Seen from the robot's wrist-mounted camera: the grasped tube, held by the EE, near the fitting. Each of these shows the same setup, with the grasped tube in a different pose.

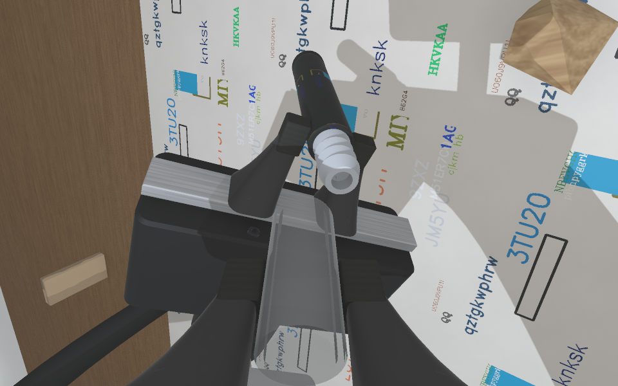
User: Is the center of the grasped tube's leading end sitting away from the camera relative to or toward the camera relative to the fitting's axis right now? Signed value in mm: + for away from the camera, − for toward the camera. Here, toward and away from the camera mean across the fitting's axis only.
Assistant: 2
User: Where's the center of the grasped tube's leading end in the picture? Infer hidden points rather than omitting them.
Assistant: (303, 220)

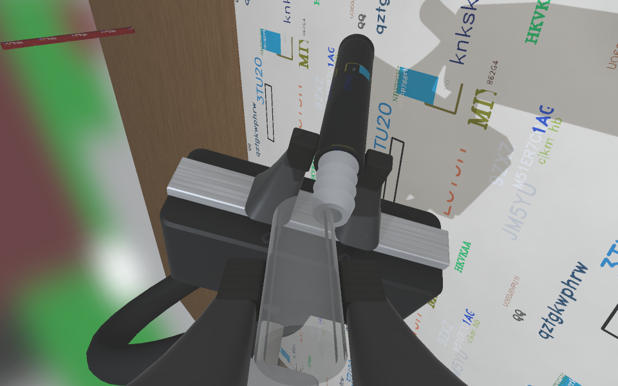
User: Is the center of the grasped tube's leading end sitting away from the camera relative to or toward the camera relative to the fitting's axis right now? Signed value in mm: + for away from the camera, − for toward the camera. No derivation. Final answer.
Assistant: 1
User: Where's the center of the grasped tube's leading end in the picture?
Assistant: (303, 220)

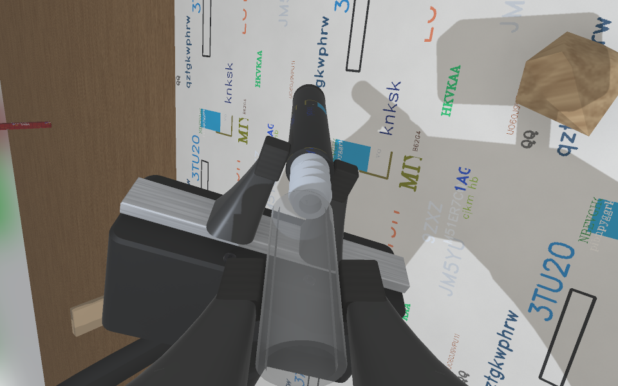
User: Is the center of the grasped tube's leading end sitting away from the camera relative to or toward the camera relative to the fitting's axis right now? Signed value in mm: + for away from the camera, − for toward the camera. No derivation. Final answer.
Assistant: 1
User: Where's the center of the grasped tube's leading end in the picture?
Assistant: (302, 214)

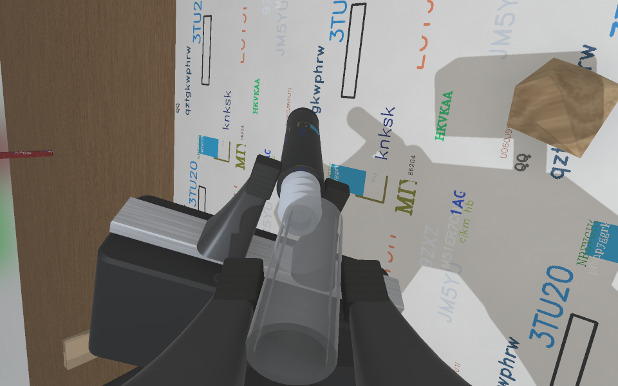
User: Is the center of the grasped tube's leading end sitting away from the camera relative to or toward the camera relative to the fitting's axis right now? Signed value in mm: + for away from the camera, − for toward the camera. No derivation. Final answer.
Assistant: 0
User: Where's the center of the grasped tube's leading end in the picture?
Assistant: (312, 221)

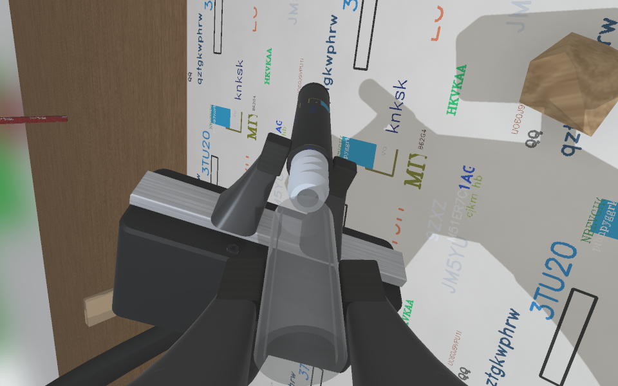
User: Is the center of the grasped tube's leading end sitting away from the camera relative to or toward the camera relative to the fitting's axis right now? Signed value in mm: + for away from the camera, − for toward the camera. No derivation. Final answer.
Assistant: 2
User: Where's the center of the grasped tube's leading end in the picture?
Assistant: (303, 220)

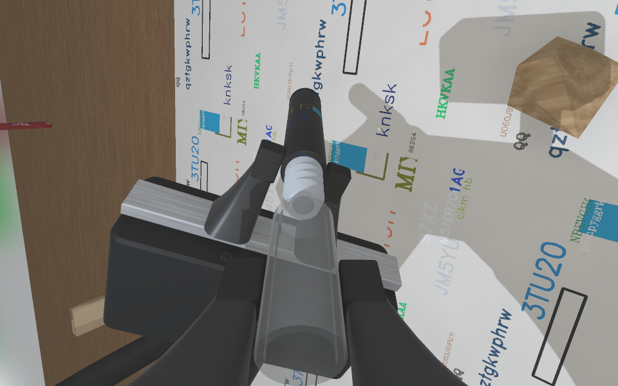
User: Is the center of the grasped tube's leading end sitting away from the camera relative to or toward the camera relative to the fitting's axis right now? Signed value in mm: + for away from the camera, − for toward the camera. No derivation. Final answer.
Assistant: 0
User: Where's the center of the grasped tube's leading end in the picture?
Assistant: (303, 220)

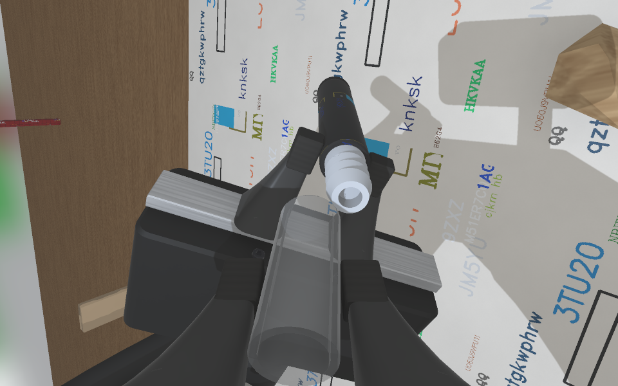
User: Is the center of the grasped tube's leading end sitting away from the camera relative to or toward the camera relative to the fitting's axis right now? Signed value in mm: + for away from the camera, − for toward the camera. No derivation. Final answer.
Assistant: 7
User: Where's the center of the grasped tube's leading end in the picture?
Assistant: (310, 220)

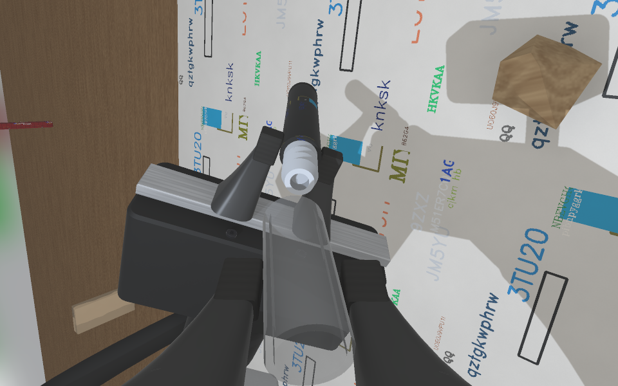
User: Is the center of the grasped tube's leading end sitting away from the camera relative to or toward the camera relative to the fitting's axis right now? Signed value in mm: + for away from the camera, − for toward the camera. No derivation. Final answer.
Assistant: -1
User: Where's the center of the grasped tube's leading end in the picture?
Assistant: (293, 221)
